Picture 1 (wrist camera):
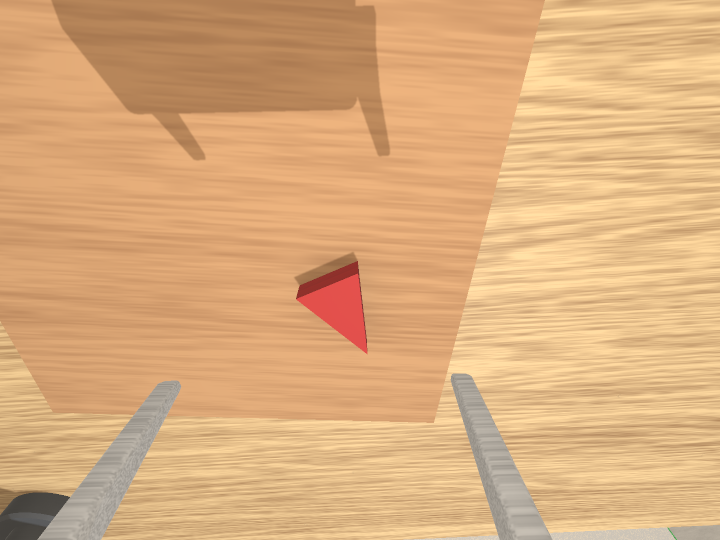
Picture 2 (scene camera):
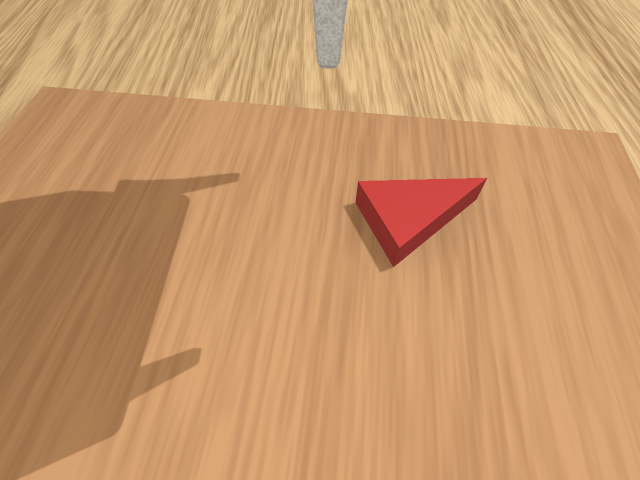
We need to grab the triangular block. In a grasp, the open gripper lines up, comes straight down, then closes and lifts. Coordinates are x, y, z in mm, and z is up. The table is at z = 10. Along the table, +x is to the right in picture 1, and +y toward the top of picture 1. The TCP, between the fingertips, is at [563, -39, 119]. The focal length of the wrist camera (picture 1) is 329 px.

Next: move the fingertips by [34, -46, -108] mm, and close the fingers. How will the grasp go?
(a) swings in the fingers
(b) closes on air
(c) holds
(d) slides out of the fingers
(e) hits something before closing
e
